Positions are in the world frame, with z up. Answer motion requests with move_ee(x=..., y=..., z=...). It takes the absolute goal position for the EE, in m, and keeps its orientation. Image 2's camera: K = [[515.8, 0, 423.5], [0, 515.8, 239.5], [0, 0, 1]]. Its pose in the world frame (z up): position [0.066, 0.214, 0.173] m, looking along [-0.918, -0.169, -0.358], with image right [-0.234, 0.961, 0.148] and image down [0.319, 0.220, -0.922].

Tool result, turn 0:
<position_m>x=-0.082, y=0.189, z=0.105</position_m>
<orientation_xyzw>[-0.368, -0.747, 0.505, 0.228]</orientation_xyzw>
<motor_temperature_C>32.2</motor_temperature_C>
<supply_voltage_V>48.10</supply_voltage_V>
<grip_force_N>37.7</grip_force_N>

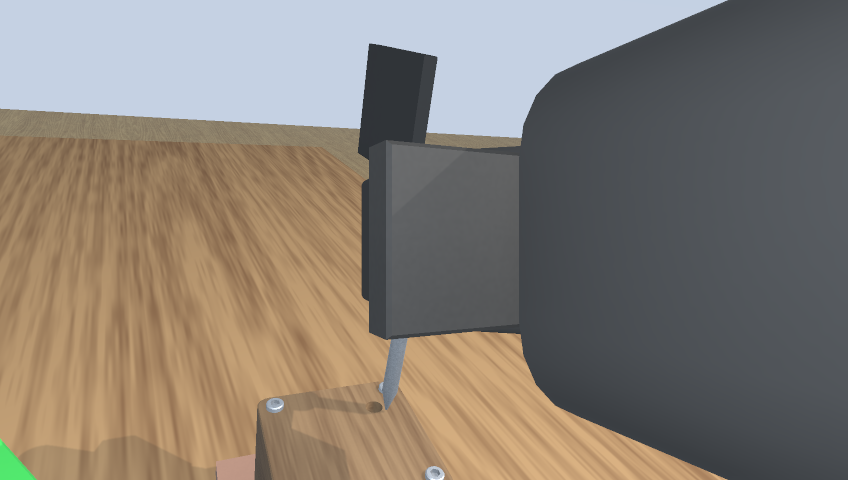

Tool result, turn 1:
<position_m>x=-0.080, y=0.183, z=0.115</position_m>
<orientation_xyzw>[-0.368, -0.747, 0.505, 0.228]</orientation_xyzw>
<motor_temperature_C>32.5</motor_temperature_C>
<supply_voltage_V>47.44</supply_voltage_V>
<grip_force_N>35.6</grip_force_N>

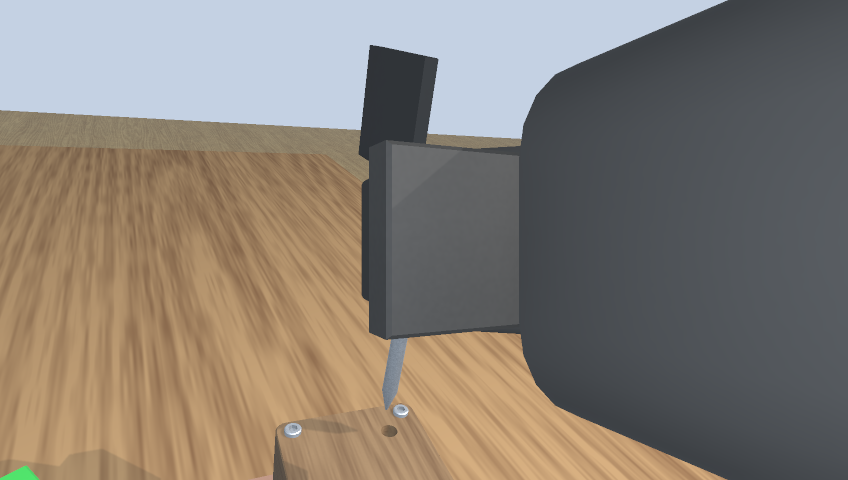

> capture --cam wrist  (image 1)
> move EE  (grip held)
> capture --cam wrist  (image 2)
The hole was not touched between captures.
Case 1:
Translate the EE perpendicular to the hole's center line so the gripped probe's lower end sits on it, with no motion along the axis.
move_ee(x=-0.082, y=0.185, z=0.115)
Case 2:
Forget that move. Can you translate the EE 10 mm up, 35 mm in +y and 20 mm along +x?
move_ee(x=-0.060, y=0.218, z=0.125)
